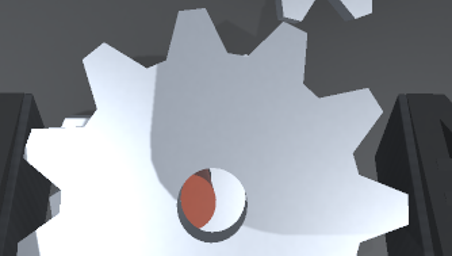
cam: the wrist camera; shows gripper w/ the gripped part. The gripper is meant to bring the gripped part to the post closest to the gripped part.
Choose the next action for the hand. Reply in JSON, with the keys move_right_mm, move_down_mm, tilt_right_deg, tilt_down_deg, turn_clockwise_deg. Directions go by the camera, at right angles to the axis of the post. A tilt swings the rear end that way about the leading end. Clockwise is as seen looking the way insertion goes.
{"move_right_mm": -2.4, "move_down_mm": 2.0, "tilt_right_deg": 3, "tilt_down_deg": 4, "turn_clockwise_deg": 0}

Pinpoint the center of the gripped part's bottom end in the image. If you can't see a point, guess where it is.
[213, 197]

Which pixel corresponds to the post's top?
[189, 202]

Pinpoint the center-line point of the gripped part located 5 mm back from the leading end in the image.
[212, 202]

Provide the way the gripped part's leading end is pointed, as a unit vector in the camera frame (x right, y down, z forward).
[-0.03, 0.24, 0.97]

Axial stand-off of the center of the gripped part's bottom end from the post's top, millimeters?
Hard to tell from nearly end-on: roughly 3 to 14 mm. A side view would settle it.

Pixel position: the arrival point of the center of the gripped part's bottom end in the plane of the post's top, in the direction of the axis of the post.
[209, 185]
